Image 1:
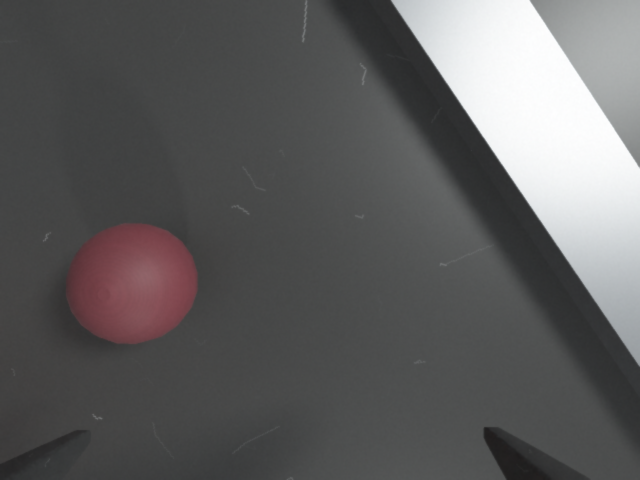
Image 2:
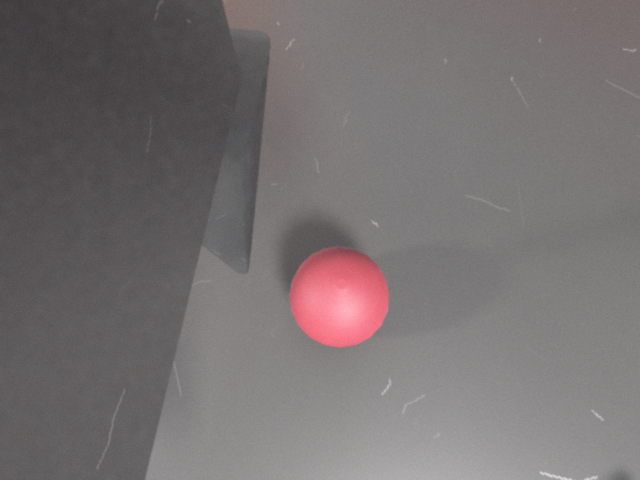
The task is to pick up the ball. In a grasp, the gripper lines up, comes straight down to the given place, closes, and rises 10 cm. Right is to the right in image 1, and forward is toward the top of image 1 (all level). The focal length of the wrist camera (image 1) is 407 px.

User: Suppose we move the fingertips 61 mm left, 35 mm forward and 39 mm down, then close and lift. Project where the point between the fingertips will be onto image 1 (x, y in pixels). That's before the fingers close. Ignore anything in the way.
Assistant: (129, 286)

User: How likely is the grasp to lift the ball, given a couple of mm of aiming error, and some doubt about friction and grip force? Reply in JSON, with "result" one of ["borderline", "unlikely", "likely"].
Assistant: {"result": "likely"}

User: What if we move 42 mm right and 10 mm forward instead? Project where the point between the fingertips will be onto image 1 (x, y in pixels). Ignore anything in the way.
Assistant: (437, 398)

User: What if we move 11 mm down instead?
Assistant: (290, 414)
